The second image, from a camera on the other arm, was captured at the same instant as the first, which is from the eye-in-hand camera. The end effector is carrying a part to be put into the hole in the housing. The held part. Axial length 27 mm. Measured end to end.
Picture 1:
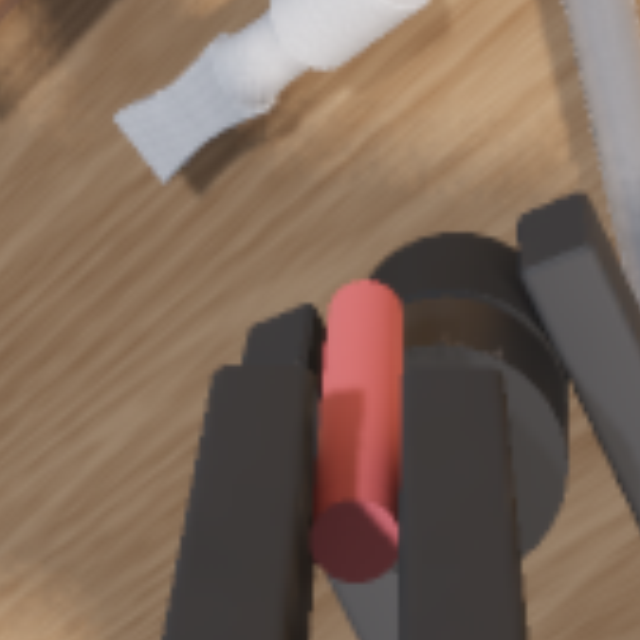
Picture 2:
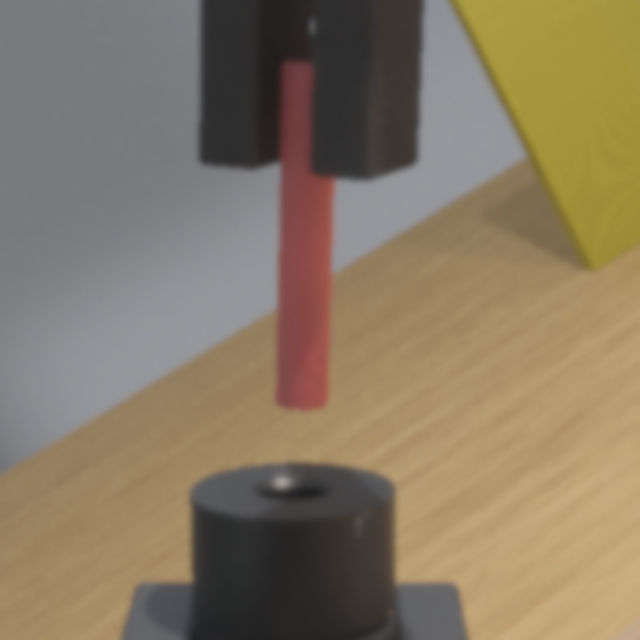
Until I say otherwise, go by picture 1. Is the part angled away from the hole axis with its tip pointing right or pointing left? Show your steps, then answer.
Tip at (365, 315)
20 mm back along its center line: (358, 470)
If it were straight, that would be at (331, 449)
The difference has a component of 30.2 px right
At about 19.69 px/mm, that's 30.2 / 19.69 = 1.5 mm
Its tail end leans asin(1.5 / 20) = 4° that way, so its tip points left
Answer: Left
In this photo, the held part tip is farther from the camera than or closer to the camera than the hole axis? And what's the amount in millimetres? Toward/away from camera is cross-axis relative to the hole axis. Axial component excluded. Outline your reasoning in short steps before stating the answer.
Picture 1: tip at (365, 315), hole at (442, 465)
Picture 2: tip at (301, 402), hole at (292, 488)
Let g be the gap along the axis, d the offset away from picture 1's camera, and s the offset to the right in picture 1
s ≈ -6.2 mm
In picture 1 it looks -7.8 mm out along the axis: 0.39 g + 0.92 d + 0.05 s = -7.8
In picture 2 it looks 6.9 mm out along the axis: 0.96 g - 0.22 d - 0.16 s = 6.9
Solving: g = 3.9 mm, d = -9.8 mm
Answer: 9.8 mm closer
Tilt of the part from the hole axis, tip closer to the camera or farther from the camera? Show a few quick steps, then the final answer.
If it were straight, the part would be seen about 20° from end-on
It's seen about 23° from end-on
Its tail end leans 23 - 20 = 3° farther from the camera, so its tip points closer to the camera
Answer: Closer
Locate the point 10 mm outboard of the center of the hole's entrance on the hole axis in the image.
(432, 535)
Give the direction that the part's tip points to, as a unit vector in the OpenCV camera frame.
[0.03, -0.19, 0.98]
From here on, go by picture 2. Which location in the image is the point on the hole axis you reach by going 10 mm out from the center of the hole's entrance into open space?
(291, 356)
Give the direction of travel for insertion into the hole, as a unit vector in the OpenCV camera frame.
[0.01, 0.99, 0.12]
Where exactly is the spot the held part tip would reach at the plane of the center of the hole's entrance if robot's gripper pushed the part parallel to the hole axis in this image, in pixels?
(302, 449)
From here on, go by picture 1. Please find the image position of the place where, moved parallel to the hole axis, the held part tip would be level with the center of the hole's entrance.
(370, 293)
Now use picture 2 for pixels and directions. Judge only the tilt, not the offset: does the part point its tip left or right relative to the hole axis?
Left
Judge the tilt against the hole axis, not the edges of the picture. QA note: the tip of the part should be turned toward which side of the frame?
Right
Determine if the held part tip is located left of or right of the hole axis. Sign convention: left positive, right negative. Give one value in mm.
-0.7
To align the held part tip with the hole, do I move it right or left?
Left
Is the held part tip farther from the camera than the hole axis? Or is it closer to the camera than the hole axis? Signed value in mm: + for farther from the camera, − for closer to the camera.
11.6
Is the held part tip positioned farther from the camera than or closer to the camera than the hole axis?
Farther
